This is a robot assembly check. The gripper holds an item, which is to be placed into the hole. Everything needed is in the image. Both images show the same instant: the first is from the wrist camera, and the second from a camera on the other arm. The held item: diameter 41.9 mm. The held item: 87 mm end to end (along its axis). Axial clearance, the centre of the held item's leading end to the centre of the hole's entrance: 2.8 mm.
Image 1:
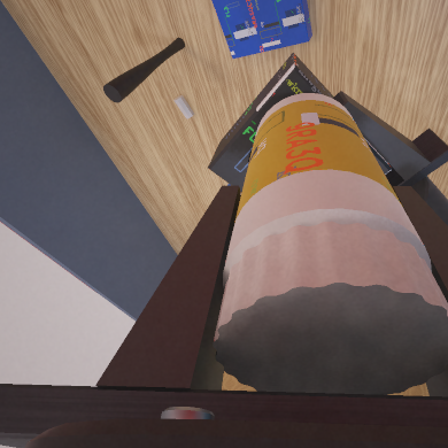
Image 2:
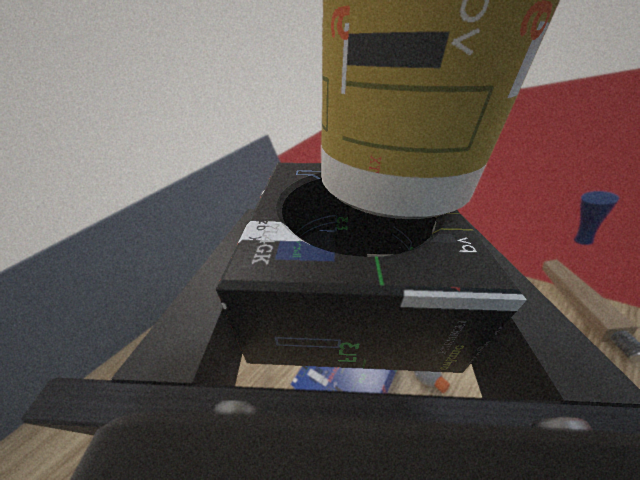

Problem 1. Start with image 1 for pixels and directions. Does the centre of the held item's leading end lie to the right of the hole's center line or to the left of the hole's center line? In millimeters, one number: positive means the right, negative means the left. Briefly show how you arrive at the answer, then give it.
Leading end at (305, 145), hole at (298, 168)
Gap along the axis ≈ 2.8 mm
Pushed straight in, it lands at (305, 142)
Its miss has a component of 8.8 px to the right
Scale that way ≈ 2.29 px/mm
Offset = 8.8 / 2.29 = 3.8 mm
=> 3.8

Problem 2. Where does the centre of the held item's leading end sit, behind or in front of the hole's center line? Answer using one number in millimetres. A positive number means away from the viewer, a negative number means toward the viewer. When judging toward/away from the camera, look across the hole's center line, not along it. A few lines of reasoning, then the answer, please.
Image 1: leading end at (305, 145), hole at (298, 168)
Image 2: leading end at (391, 183), hole at (357, 202)
Let g be the gap along the axis, d the offset away from image 1's camera, and s the offset to the right in image 1
s ≈ 3.9 mm
In image 1 it looks -9.2 mm out along the axis: 0.47 g + 0.88 d - 0.03 s = -9.2
In image 2 it looks 6.3 mm out along the axis: 0.87 g - 0.42 d - 0.26 s = 6.3
Solving: g = 2.7 mm, d = -11.8 mm
=> -11.8
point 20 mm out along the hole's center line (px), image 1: (300, 192)
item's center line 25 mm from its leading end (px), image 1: (309, 174)
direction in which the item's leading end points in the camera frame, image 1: [0.03, -0.62, 0.78]
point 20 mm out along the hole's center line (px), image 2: (365, 126)
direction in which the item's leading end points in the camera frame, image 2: [0.00, 0.78, 0.63]
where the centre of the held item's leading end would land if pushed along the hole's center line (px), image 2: (389, 192)
